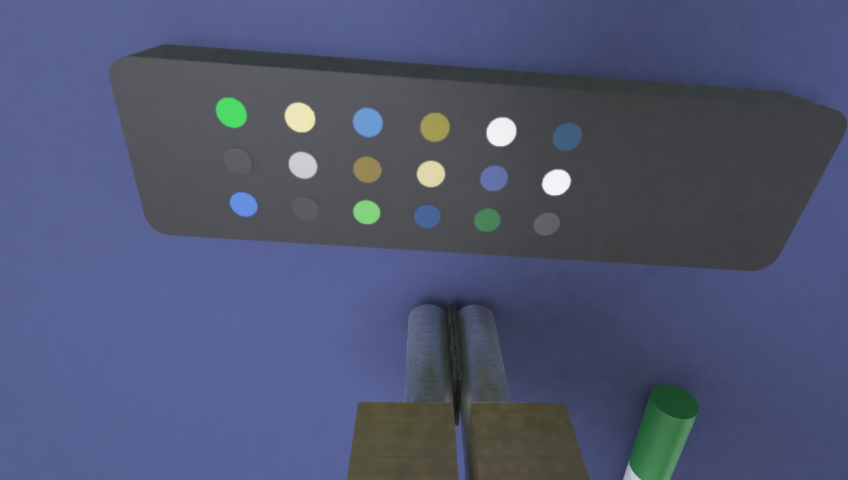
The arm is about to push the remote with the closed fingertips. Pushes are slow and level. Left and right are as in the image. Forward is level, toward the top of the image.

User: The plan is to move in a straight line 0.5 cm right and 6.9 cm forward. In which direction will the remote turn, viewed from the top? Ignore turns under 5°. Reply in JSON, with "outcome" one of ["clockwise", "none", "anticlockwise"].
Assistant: {"outcome": "none"}
